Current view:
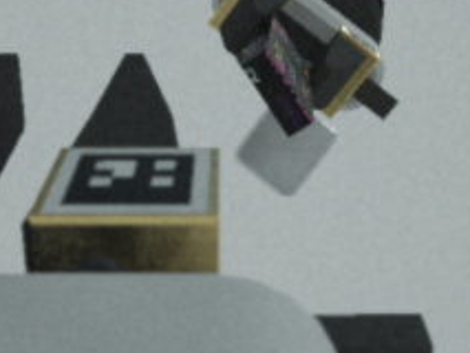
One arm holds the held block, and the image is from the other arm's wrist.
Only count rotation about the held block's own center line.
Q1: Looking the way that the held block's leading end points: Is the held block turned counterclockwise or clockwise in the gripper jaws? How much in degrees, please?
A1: 20° counterclockwise
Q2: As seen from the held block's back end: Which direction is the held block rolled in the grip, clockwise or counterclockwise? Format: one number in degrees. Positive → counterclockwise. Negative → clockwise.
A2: 20
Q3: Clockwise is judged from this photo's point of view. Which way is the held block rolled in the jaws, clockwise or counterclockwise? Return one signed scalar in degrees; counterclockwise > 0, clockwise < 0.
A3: -20
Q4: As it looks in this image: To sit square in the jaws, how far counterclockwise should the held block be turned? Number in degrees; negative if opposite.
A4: 20
